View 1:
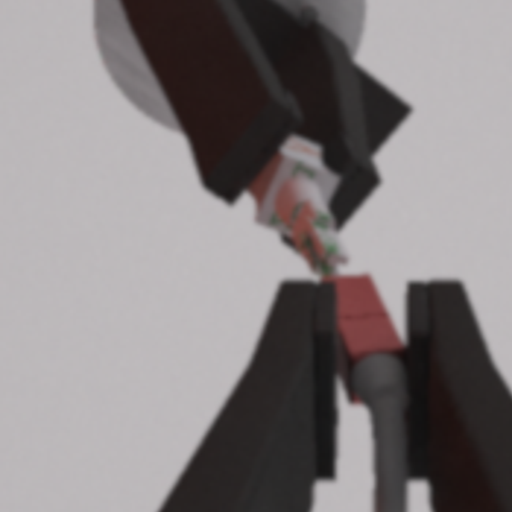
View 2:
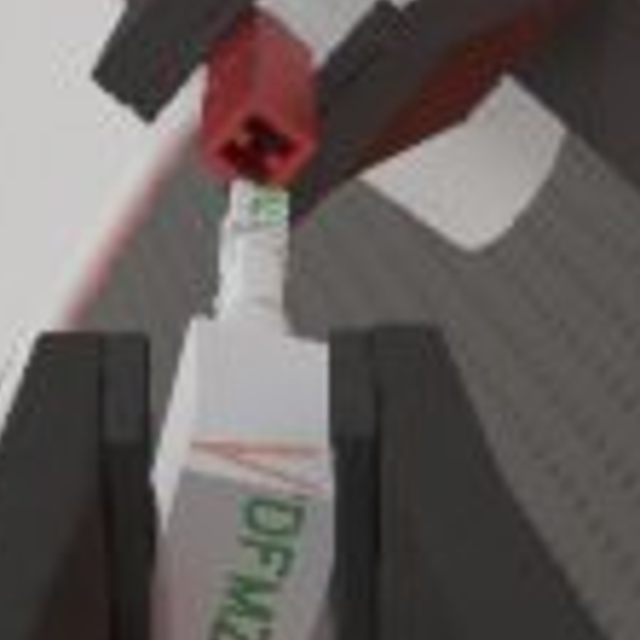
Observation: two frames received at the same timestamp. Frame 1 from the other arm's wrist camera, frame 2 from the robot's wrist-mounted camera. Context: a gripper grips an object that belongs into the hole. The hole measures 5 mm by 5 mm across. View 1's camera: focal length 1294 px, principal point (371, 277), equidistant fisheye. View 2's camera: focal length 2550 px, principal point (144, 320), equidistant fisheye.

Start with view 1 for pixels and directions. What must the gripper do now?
Roll the object 26° clockwise, as seen from its rear end. Then slide it straight in.
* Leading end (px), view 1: (331, 266)
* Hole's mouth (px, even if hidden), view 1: (345, 299)
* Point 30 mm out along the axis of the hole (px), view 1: (313, 223)
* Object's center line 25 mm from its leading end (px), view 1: (304, 213)
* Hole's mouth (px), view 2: (257, 150)
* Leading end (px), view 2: (254, 209)
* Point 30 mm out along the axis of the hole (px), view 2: (253, 302)
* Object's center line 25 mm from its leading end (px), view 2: (249, 361)
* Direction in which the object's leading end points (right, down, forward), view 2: [0.05, -0.47, 0.88]
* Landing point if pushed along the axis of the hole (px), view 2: (256, 150)
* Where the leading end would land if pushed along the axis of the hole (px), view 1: (345, 300)
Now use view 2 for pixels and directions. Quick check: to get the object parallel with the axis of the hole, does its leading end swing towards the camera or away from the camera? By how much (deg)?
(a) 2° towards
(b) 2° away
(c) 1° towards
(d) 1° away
b
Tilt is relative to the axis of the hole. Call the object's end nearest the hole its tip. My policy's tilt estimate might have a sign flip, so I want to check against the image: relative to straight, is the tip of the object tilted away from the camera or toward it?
The tip is tilted toward the camera.
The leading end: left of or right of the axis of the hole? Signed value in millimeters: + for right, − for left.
0
